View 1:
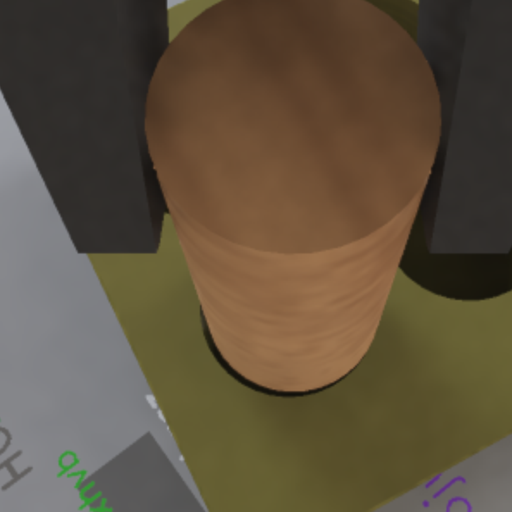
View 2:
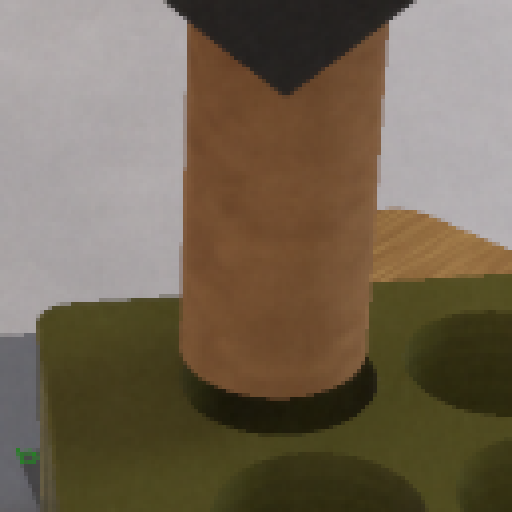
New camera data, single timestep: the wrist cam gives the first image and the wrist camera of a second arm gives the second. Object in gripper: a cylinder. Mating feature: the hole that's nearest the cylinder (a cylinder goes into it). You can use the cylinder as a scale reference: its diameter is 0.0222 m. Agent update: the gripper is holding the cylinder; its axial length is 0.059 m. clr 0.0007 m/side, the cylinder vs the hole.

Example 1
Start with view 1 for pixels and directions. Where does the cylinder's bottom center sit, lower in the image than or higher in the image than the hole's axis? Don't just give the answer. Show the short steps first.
Bottom at [293, 304], hole at [289, 307]
Gap along the axis ≈ 4.7 mm
Pushed straight in, it lands at [292, 312]
Its miss has a component of 5.2 px down in the image
Scale that way ≈ 7.42 px/mm
Offset = 5.2 / 7.42 = 0.7 mm
So: lower
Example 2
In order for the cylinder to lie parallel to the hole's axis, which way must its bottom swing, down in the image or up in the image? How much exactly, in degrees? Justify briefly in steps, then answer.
Bottom at [293, 304]
50 mm back along its center line: [293, 158]
If it were straight, that would be at [296, 167]
The difference has a component of 8.9 px up in the image
At about 11.24 px/mm, that's 8.9 / 11.24 = 0.8 mm
Its top leans asin(0.8 / 50) = 1° that way, so its bottom points down in the image
So: 1° up
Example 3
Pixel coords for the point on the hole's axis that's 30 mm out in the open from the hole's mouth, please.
[289, 243]
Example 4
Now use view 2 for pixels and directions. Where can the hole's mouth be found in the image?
[279, 377]
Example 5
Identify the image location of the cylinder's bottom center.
[273, 345]
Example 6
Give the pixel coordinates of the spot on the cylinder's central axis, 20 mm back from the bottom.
[280, 196]
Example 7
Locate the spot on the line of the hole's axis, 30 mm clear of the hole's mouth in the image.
[285, 154]
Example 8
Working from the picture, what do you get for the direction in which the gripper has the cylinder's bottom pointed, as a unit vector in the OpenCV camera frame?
[-0.06, 0.91, 0.41]
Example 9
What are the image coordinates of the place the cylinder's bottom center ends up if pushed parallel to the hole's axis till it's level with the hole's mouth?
[272, 379]
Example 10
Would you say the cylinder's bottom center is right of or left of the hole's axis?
left
